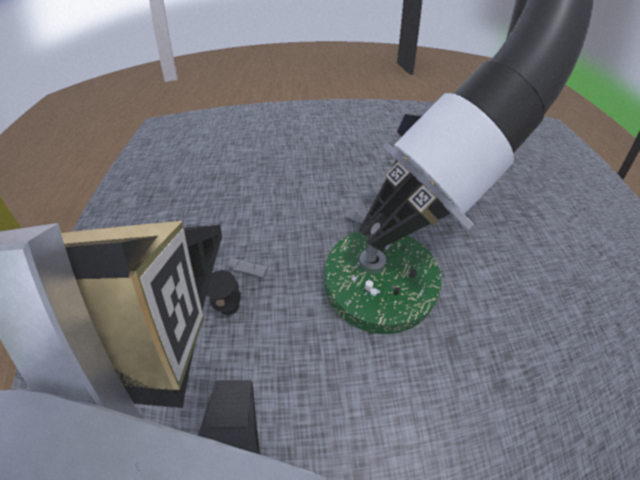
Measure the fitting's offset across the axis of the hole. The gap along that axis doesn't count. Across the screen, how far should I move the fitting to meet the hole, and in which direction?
2.5 mm to the right
